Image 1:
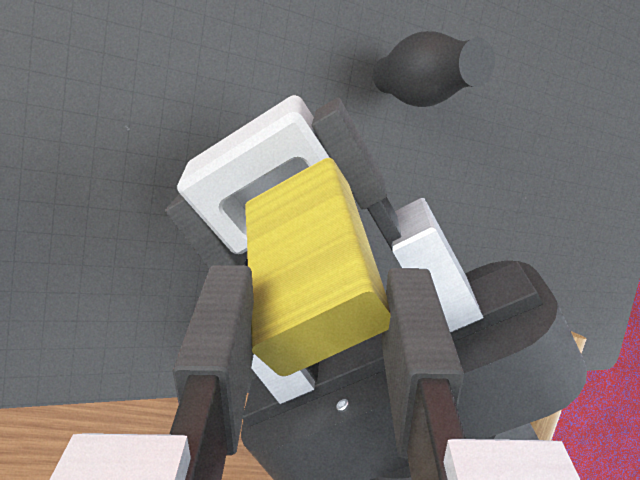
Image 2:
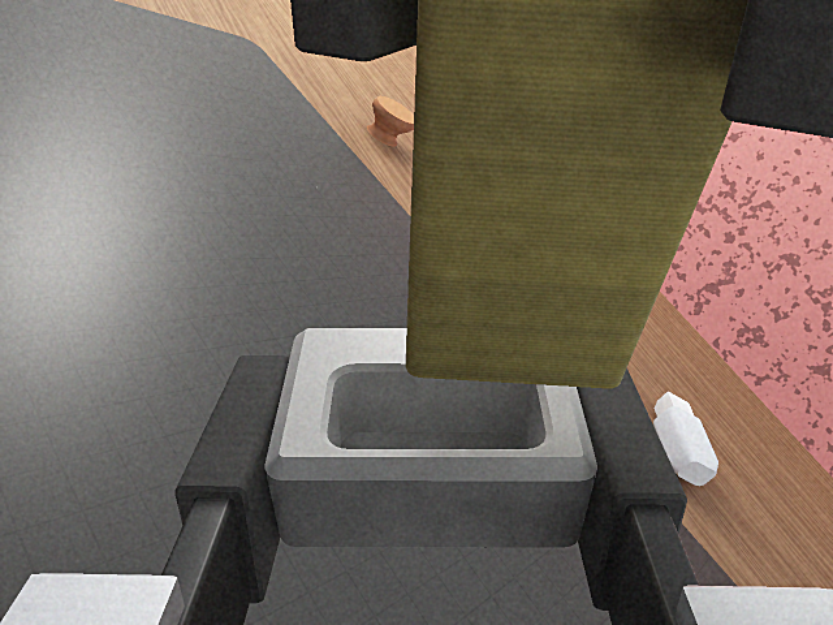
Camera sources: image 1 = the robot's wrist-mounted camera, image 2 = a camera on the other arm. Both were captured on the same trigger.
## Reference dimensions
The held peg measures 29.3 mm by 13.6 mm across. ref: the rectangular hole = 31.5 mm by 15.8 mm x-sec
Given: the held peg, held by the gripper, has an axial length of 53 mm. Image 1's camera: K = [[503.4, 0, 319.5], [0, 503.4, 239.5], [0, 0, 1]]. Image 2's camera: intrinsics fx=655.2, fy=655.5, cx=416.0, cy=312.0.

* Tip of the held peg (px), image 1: [297, 196]
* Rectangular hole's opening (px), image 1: [272, 200]
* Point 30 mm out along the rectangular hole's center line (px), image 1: [266, 254]
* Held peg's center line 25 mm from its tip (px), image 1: [308, 252]
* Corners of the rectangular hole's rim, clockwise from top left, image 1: [217, 205], [300, 155], [328, 195], [247, 240]
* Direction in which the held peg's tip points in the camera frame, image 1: [-0.14, -0.63, 0.76]
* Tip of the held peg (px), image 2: [511, 344]
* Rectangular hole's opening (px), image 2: [435, 403]
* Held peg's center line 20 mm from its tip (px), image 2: [534, 234]
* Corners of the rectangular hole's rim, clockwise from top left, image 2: [335, 367], [534, 367], [550, 444], [323, 444]
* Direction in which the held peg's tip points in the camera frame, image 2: [-0.03, 0.69, 0.73]
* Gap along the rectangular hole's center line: 10 mm
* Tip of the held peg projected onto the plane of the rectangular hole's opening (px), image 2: [505, 397]
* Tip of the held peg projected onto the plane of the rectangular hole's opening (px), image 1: [297, 180]

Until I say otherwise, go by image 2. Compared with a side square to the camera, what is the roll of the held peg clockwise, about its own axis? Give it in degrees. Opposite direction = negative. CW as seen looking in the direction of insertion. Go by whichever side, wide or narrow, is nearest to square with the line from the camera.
-12

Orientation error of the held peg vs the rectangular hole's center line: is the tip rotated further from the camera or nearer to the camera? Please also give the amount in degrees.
9 deg further

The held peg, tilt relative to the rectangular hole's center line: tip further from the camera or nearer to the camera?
Further

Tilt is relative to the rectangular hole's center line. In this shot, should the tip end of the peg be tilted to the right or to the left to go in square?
It should be tilted to the right.

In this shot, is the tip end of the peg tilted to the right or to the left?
It's tilted to the left.

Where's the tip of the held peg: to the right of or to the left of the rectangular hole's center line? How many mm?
10 mm right

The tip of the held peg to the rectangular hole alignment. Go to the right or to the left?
Left

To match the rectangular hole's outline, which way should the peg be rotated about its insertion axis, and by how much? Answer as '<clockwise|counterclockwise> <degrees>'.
counterclockwise 2

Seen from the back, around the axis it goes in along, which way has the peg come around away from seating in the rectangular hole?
Clockwise

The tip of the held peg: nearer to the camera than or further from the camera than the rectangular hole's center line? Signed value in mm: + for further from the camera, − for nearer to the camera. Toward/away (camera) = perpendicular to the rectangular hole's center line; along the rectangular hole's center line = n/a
3

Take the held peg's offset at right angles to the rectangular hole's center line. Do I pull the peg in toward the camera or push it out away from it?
Pull it in toward the camera, 3 mm.

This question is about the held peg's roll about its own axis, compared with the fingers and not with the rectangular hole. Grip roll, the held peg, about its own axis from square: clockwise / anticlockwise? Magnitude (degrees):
30 deg anticlockwise

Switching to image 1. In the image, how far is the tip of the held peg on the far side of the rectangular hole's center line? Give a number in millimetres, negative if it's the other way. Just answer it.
-7

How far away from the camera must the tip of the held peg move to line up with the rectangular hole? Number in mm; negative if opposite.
7
